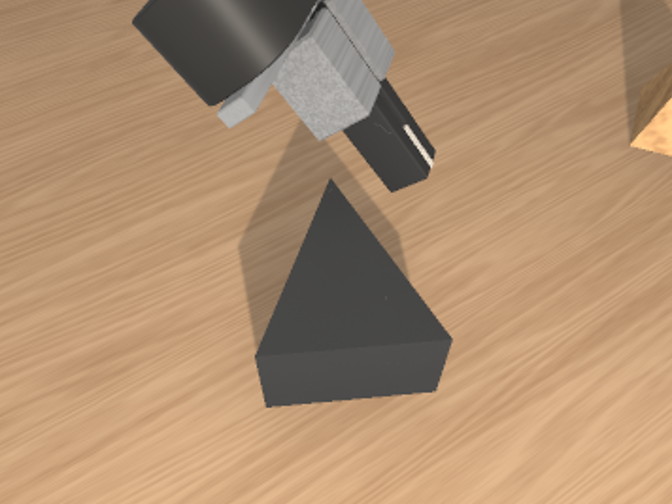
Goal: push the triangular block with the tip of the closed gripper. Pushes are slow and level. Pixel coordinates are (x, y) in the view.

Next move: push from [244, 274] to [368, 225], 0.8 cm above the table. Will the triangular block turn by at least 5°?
Yes.

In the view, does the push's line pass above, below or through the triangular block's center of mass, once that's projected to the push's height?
Above it

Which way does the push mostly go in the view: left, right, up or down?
right
